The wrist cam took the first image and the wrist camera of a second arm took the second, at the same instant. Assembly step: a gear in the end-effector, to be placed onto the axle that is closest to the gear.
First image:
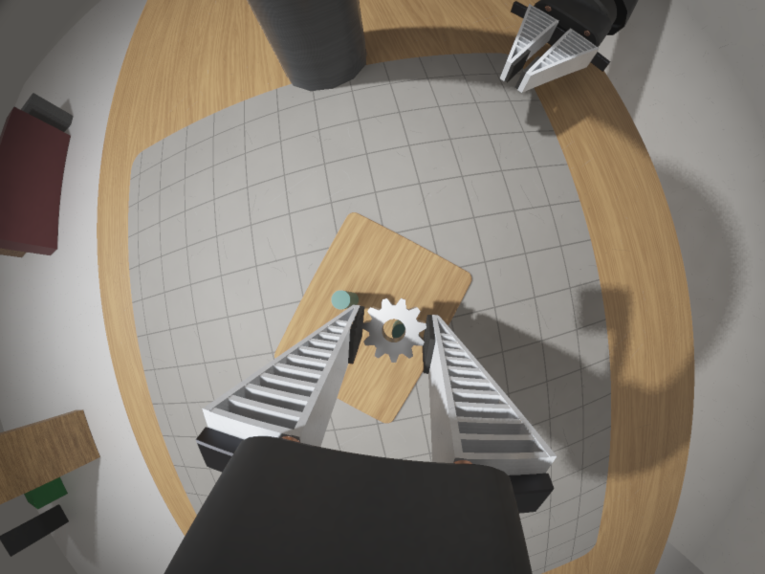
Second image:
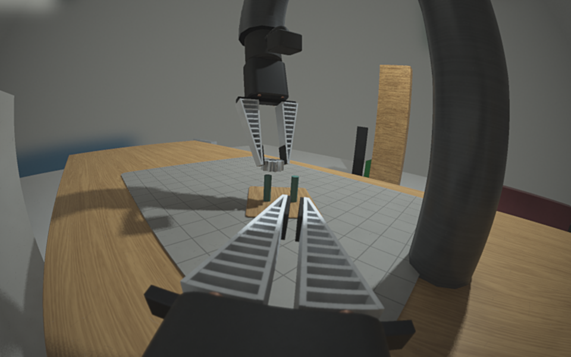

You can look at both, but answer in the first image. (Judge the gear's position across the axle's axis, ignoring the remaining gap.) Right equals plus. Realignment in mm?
3.6 mm

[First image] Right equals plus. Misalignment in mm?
-3.6 mm

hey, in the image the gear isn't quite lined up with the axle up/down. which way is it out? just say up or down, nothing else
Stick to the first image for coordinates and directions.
up
